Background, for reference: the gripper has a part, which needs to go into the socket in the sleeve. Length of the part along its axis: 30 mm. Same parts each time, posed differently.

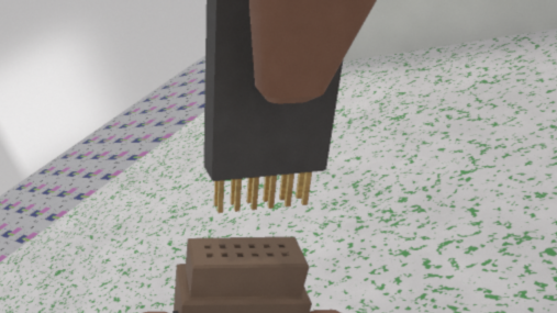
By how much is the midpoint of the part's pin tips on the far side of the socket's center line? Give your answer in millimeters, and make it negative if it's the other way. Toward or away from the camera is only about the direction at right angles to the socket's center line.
-3

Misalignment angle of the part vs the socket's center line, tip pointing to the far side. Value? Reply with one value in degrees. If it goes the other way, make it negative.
-5

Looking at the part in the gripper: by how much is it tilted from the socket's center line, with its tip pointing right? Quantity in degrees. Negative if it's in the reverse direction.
5

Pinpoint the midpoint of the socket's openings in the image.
(246, 250)

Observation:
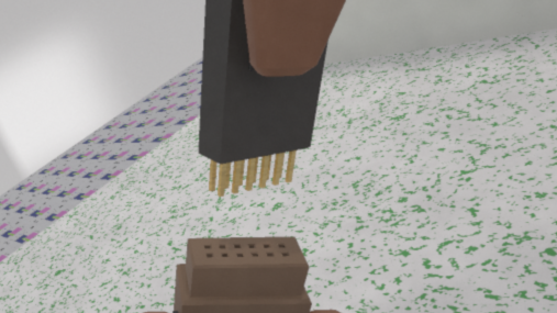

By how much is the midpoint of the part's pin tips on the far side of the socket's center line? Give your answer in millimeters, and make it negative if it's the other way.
1

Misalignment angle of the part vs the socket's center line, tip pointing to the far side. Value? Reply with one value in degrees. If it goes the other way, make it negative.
-7

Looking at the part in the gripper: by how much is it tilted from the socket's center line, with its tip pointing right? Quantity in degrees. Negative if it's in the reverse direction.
3

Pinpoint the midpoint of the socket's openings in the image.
(246, 250)

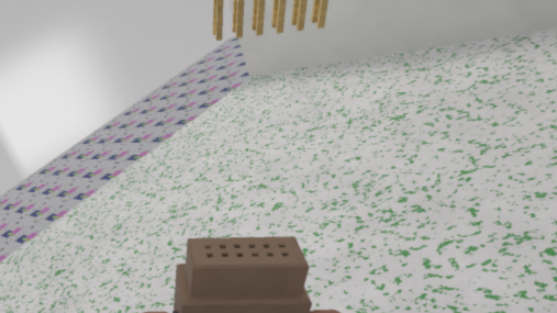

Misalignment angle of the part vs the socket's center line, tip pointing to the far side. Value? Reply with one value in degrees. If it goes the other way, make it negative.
4

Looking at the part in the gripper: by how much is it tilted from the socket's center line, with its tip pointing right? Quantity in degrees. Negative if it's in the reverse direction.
4

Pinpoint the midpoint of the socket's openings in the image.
(246, 250)

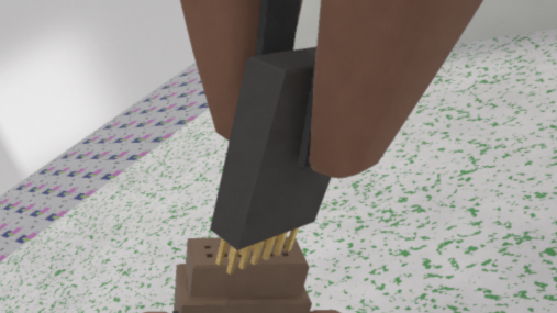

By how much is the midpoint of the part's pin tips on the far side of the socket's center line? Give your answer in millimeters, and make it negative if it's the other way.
-5

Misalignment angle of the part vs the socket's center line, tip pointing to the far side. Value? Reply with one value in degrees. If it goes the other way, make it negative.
0

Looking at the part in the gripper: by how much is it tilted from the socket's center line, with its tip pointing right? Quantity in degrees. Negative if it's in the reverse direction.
-5

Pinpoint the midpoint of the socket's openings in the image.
(246, 250)
